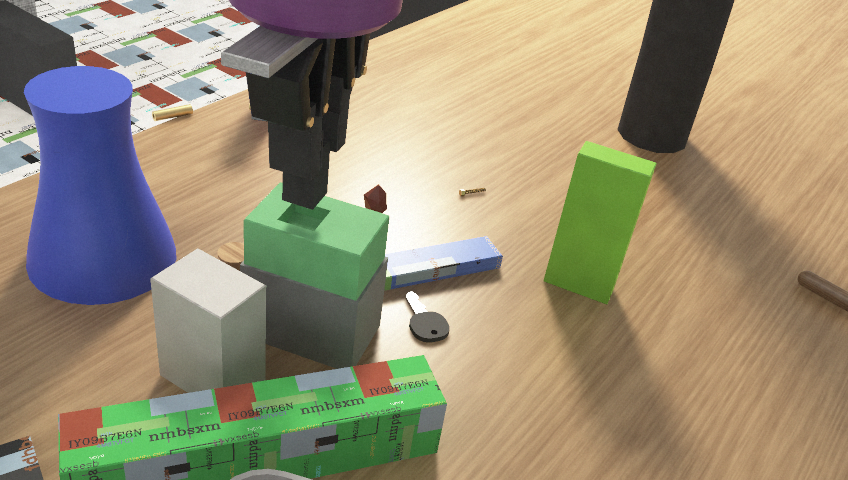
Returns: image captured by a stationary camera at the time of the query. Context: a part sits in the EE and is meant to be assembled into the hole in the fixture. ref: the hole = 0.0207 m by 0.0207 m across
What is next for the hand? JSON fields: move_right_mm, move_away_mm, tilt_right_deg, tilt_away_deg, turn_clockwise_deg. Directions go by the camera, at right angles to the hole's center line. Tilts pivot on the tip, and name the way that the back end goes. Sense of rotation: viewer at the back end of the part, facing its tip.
{"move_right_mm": 0.2, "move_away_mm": 0.7, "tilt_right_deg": 0, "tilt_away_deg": 1, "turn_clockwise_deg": 0}
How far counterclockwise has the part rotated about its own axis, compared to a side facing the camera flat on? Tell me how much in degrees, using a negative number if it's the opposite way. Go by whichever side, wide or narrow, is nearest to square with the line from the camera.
-24
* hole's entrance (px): [304, 215]
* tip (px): [304, 197]
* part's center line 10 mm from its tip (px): [305, 180]
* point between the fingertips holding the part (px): [308, 154]
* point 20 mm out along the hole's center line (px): [305, 182]
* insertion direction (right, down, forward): [-0.12, 0.79, 0.61]
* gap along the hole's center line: 11.8 mm
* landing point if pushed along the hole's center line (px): [304, 215]
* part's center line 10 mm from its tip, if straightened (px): [305, 180]
